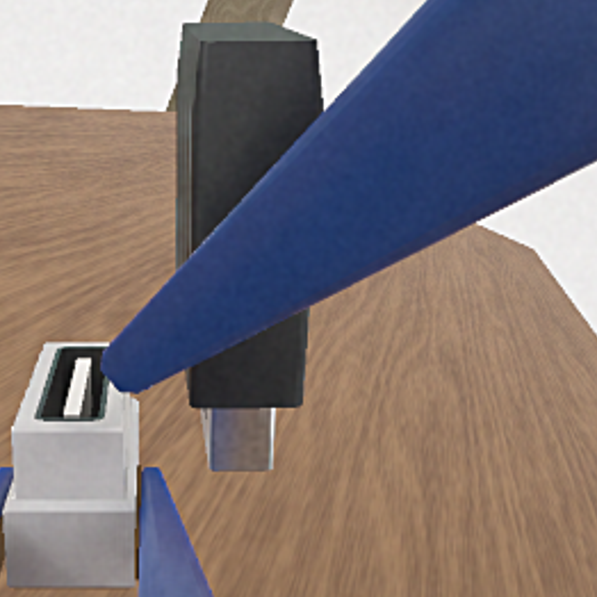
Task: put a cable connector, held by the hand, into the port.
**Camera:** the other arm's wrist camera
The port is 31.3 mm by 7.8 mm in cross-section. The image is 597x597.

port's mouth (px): [78, 379]
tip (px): [228, 412]
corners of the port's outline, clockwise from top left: [61, 348], [108, 348], [98, 418], [39, 418]
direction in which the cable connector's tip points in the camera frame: [0.01, 0.90, 0.43]
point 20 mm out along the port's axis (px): [74, 246]
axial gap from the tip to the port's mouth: 1 mm
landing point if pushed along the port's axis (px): [228, 423]

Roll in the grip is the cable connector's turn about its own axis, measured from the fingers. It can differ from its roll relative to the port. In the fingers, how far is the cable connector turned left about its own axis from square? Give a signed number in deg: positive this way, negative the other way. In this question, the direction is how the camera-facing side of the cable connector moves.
-22

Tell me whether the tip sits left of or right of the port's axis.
right

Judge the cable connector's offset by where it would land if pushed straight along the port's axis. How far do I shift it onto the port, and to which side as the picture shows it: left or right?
21 mm to the left

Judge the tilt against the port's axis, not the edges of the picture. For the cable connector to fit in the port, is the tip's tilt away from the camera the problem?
Yes

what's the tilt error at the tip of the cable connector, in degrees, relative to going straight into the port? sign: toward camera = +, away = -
-5°

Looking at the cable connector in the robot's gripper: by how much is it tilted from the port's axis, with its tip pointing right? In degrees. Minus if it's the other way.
1

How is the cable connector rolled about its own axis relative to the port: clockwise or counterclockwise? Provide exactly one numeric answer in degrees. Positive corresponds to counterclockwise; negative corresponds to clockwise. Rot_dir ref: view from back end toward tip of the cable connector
1

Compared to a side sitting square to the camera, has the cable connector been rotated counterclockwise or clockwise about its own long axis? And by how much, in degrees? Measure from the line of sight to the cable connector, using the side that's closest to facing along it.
counterclockwise, 6°

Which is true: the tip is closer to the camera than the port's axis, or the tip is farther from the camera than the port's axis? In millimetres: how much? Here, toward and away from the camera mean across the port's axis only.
closer, 17 mm

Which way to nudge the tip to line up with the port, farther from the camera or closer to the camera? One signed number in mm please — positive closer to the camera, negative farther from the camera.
-17
